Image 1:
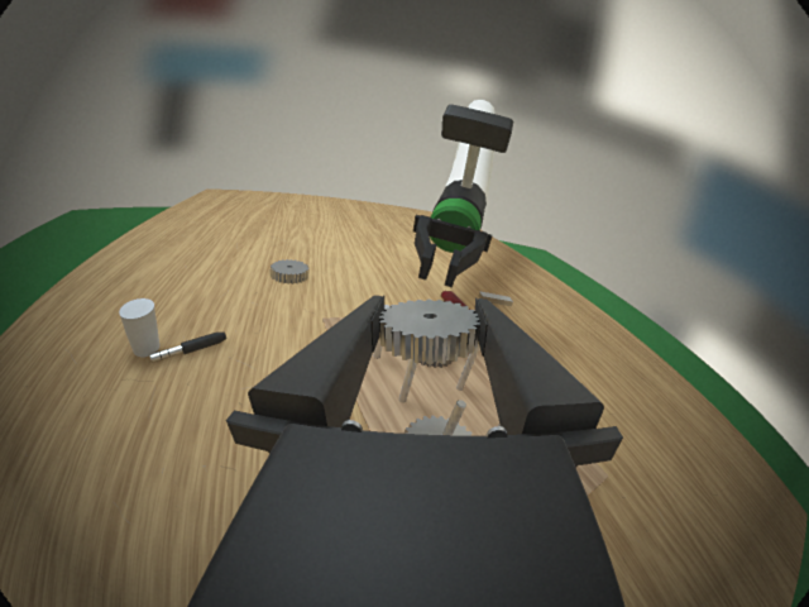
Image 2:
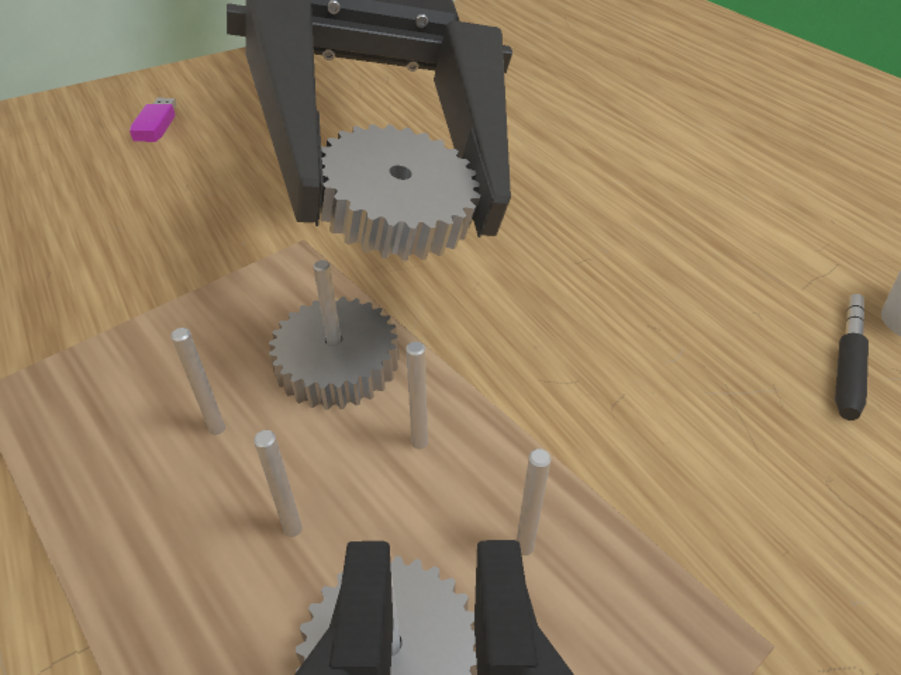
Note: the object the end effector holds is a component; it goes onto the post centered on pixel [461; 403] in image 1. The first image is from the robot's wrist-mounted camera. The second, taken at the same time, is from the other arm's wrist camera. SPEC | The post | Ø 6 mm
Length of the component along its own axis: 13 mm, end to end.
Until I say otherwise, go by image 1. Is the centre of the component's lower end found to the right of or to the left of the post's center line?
Left

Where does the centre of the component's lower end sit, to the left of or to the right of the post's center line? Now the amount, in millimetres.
Left, 28 mm

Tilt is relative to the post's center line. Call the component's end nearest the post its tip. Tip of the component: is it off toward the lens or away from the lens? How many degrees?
Toward the lens, 3.0°

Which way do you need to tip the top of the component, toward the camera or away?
toward

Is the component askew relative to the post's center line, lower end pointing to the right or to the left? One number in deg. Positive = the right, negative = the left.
13.3

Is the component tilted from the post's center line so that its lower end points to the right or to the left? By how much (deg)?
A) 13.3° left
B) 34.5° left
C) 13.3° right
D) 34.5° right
C

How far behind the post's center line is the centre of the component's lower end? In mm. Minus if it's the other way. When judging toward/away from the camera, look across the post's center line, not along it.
5
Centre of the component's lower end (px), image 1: [429, 338]
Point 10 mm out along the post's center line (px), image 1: [467, 390]
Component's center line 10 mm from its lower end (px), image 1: [429, 320]
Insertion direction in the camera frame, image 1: [-0.20, 0.87, 0.44]
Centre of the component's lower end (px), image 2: [393, 205]
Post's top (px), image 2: [321, 264]
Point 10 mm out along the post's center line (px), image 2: [317, 241]
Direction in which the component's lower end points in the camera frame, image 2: [-0.22, 0.64, 0.73]
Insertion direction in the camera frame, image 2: [0.01, 0.71, 0.71]
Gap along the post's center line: 29 mm
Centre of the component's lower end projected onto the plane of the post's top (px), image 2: [397, 275]
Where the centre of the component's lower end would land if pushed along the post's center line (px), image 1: [416, 381]

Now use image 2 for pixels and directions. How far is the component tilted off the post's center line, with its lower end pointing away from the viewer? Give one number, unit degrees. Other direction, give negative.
5.9

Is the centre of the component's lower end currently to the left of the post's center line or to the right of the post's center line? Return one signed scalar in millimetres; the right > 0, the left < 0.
26

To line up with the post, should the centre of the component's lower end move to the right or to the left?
Left
